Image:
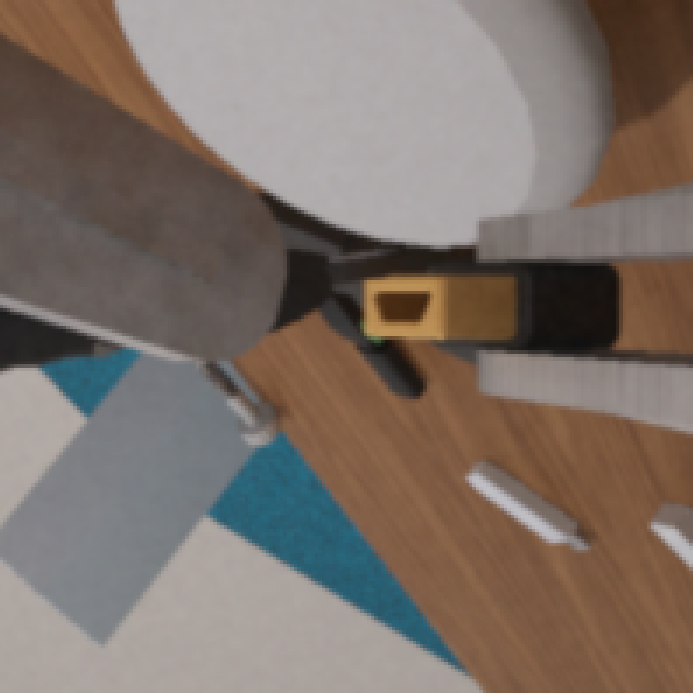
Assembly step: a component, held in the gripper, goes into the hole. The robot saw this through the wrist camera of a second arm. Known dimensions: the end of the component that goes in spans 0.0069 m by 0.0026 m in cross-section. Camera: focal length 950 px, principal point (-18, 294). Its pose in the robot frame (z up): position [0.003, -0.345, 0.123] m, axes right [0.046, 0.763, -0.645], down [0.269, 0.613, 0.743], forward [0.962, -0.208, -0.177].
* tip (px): (388, 261)
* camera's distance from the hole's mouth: 11.1 cm
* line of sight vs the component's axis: 52.7°
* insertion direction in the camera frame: [0.93, 0.00, 0.36]

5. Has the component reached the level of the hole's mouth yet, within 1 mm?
yes
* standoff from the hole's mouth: 0.6 mm
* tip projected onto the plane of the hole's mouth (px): (392, 262)

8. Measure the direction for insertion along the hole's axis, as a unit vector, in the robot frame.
[0.39, 0.64, -0.67]

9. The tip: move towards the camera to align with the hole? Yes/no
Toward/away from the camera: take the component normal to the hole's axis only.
yes

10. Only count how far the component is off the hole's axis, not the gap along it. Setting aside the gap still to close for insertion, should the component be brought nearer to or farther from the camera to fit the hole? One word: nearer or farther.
nearer

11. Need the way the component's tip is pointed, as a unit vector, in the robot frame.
[0.24, 0.58, -0.78]

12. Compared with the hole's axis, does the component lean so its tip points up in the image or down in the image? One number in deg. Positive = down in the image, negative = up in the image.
-9.5

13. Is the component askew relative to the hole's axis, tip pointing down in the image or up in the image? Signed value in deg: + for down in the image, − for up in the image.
-9.5

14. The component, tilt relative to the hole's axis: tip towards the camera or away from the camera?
towards

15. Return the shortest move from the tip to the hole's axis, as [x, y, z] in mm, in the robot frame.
[0.2, 3.5, 3.4]
